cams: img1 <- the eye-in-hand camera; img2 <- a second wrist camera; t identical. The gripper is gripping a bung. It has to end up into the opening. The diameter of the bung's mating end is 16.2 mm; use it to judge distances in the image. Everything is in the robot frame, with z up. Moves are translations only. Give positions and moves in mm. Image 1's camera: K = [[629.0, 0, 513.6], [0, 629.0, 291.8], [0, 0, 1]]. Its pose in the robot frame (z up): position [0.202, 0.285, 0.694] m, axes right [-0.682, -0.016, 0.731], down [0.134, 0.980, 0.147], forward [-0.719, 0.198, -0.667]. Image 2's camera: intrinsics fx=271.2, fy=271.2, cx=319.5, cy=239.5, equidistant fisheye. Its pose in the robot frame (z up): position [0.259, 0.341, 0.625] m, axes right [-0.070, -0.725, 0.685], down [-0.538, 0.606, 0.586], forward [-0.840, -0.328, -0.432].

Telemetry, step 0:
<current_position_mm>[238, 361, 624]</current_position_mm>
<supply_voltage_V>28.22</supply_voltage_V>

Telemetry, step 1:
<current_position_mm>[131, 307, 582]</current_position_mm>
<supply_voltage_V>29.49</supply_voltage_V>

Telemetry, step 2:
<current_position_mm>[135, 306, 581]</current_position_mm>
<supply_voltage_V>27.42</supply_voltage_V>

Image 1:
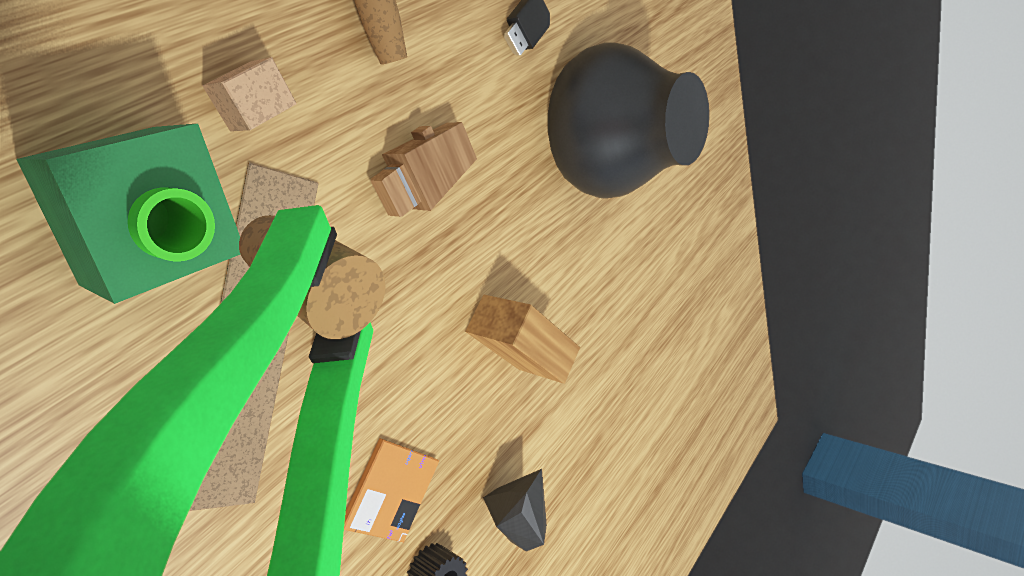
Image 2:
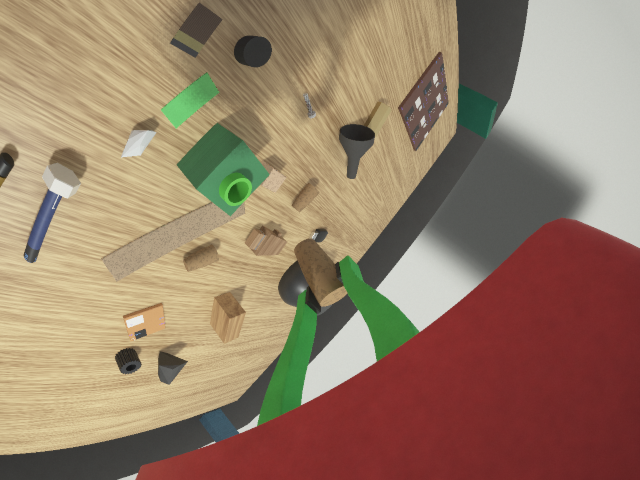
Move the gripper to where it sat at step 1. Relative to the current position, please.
[-4, 1, 1]
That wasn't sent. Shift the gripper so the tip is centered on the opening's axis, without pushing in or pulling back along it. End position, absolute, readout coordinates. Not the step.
[130, 308, 581]
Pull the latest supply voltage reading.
27.42 V
